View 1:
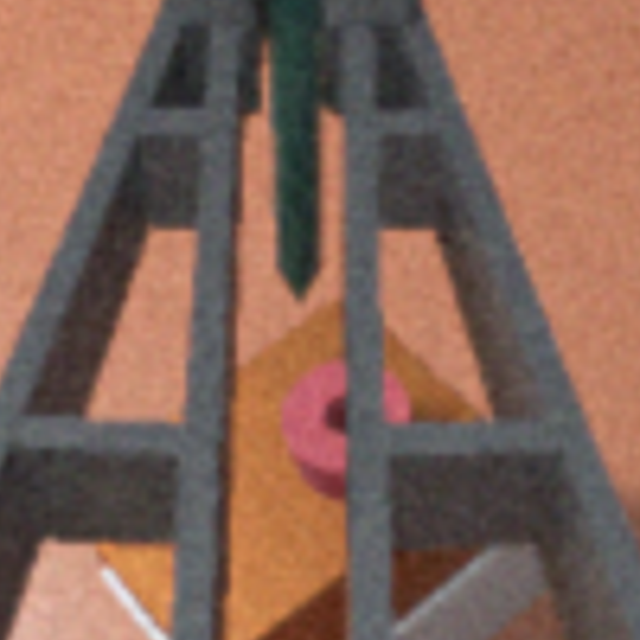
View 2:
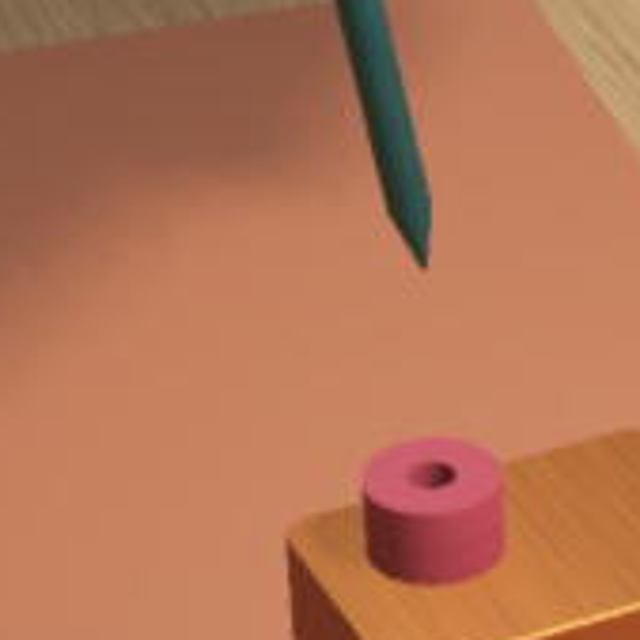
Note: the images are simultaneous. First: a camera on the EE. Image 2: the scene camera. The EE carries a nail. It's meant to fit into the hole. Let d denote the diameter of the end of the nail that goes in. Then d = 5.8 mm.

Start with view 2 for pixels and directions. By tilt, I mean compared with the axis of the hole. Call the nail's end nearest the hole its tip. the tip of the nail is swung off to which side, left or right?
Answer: right

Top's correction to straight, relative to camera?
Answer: 3° toward the camera.
